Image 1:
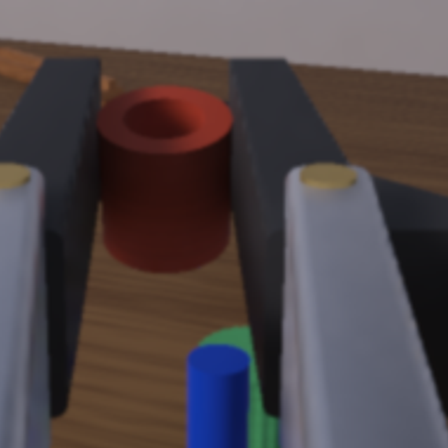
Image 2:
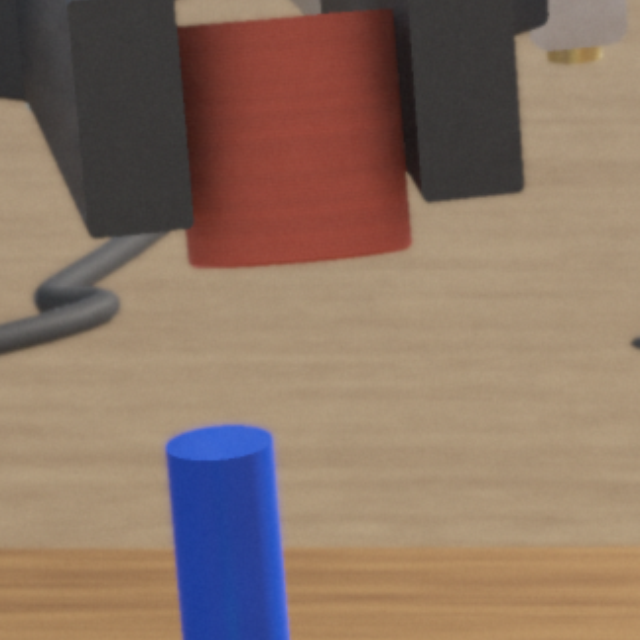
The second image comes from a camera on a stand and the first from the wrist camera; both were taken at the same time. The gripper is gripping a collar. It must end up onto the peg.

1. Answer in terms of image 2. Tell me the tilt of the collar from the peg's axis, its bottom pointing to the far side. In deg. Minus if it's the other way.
-13
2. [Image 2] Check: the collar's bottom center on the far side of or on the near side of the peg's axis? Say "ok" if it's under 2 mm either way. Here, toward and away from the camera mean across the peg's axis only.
near side
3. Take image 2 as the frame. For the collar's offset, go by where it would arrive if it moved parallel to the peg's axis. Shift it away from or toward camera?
Away
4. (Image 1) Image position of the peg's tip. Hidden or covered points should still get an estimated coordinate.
(219, 358)
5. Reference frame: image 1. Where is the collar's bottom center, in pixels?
(166, 236)
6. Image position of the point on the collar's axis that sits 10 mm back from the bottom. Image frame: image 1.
(165, 167)
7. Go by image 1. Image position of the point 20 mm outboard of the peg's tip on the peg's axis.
(221, 206)
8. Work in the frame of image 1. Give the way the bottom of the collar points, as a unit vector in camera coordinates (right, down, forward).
[0.02, 0.87, 0.50]
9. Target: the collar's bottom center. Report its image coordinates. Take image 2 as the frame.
(300, 257)
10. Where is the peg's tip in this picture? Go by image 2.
(219, 442)
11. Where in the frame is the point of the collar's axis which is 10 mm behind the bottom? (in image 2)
(288, 113)
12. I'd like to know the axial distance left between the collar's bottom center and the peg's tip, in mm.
14.2 mm
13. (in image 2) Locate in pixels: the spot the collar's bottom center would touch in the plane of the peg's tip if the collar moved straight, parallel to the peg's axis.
(316, 452)
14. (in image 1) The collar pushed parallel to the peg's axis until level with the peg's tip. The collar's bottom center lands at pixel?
(166, 340)
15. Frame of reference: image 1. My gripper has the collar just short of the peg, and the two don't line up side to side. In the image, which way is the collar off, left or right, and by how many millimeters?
Left, 6.5 mm
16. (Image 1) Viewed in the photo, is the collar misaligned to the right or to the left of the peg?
Left
